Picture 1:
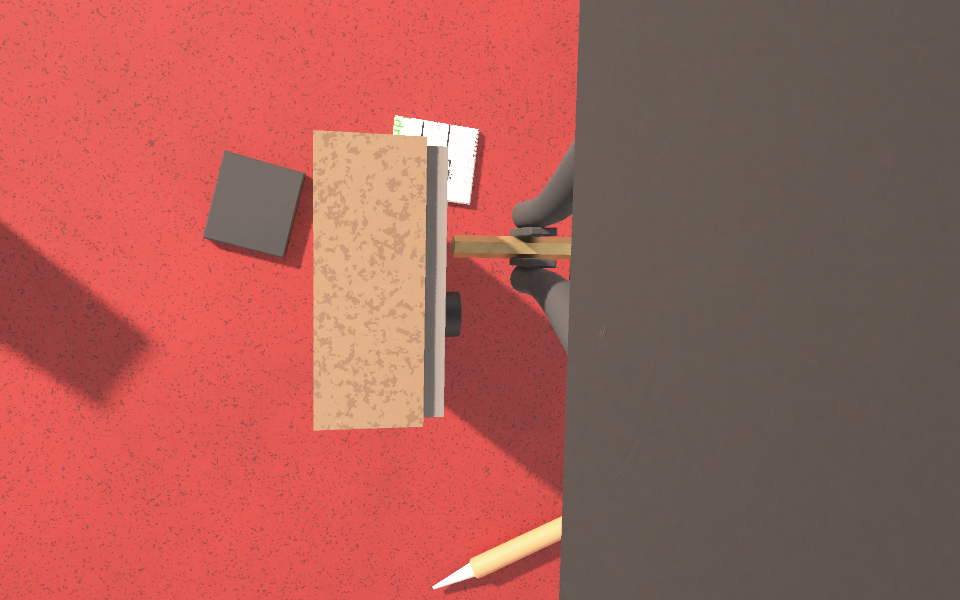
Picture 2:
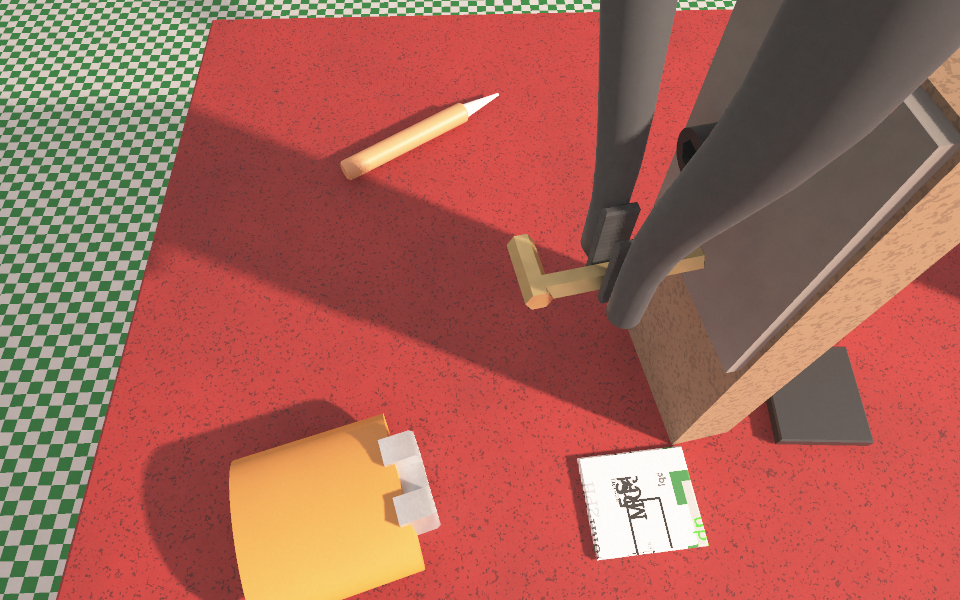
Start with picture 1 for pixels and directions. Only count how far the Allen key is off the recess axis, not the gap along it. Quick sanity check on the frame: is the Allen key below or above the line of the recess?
Above

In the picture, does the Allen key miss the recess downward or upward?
It misses upward in the picture.

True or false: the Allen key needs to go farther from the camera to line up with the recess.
False

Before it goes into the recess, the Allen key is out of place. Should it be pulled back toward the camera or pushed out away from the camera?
Pulled back
